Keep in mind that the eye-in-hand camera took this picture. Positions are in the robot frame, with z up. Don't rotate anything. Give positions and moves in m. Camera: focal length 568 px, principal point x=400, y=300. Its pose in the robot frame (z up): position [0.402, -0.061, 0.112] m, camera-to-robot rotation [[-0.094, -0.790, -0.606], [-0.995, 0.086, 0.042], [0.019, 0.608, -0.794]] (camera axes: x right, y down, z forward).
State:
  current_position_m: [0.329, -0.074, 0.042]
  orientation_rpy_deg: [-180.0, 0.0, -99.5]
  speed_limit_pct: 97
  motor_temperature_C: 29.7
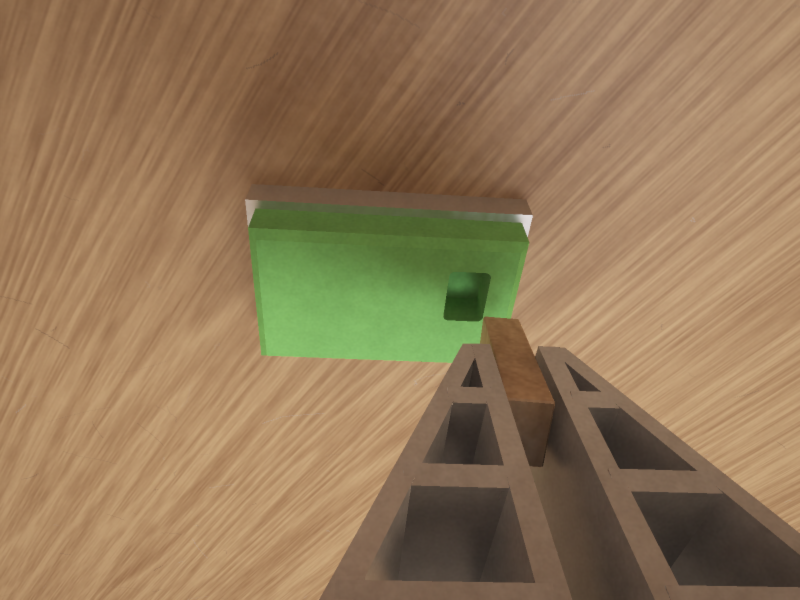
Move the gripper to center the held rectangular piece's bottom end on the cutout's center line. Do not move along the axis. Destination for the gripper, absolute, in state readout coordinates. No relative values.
[0.332, -0.069, 0.042]

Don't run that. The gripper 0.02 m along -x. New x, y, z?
[0.309, -0.074, 0.042]
